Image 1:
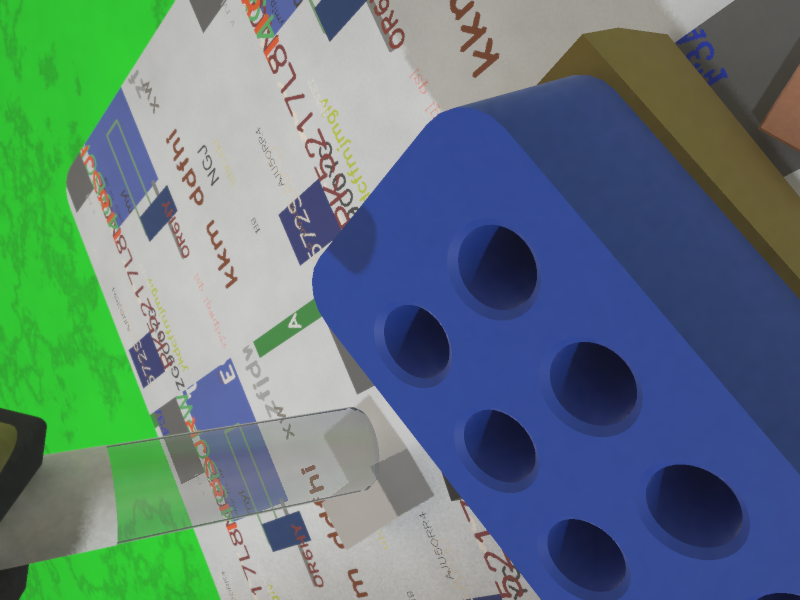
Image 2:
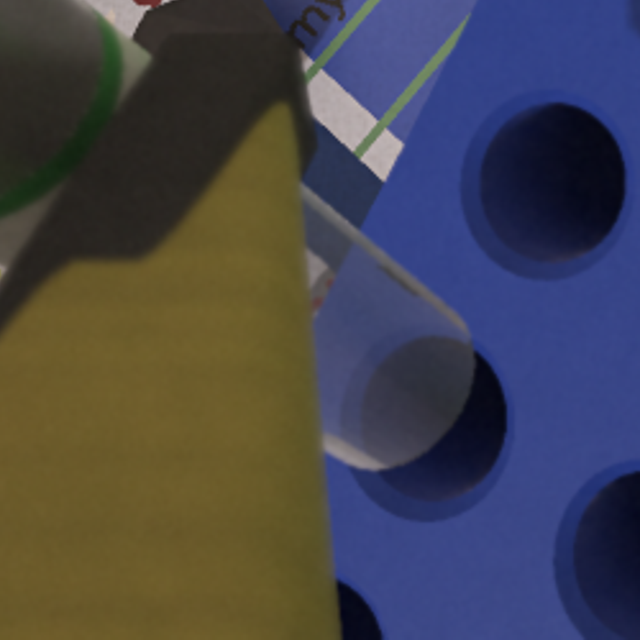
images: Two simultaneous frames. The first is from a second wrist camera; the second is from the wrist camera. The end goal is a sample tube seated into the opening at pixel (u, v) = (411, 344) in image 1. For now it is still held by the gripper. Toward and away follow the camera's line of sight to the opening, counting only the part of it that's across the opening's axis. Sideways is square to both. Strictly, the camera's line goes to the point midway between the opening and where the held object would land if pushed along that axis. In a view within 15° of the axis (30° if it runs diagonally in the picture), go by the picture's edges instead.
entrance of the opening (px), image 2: (546, 184)
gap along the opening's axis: 27.8 mm
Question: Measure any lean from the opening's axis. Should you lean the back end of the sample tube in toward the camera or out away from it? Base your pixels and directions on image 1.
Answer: toward
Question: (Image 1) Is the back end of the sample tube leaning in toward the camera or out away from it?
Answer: away
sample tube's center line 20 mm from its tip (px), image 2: (277, 298)
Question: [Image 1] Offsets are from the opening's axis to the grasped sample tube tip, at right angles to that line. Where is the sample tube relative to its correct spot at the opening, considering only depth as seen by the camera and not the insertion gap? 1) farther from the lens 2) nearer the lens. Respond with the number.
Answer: 2
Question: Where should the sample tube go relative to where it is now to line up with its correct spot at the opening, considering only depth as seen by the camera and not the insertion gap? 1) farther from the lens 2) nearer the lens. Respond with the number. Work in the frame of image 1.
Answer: 1
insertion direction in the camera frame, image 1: [0.57, -0.34, 0.75]
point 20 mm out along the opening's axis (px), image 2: (448, 219)
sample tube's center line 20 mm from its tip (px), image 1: (228, 472)
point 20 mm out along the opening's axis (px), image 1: (341, 391)
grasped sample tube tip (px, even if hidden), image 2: (399, 383)
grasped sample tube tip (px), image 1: (363, 447)
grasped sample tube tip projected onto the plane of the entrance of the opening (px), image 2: (546, 305)
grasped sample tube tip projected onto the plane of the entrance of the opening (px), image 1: (461, 371)
